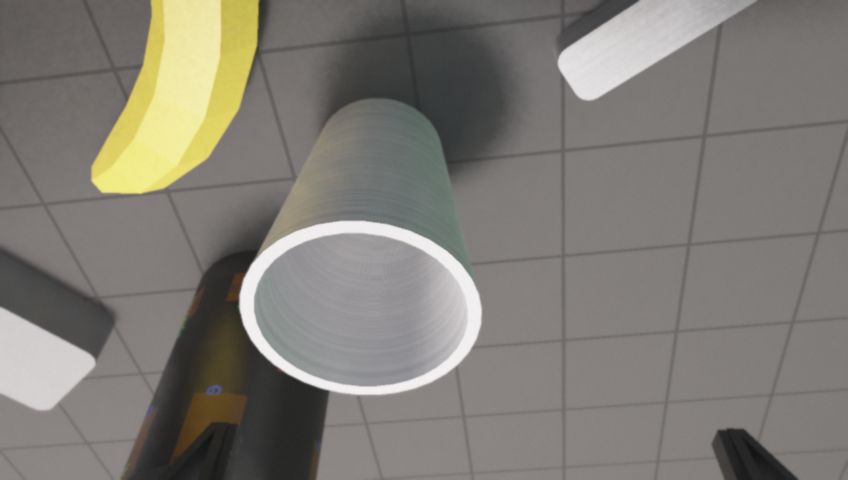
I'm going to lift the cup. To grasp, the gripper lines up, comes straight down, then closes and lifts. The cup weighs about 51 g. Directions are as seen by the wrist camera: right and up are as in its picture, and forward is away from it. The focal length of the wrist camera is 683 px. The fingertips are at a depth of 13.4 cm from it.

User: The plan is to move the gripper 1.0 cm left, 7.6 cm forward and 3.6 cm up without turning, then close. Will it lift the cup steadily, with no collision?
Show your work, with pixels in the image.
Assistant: Open fingertips: (274, 244) and (576, 247)
Their height above the table: 5.8 cm
Way in: a finger hits the cup at (251, 314).
Answer: No

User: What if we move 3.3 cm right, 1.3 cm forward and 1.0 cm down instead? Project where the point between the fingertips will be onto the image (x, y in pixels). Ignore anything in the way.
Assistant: (624, 461)

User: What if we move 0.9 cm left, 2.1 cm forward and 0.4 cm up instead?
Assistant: (431, 388)
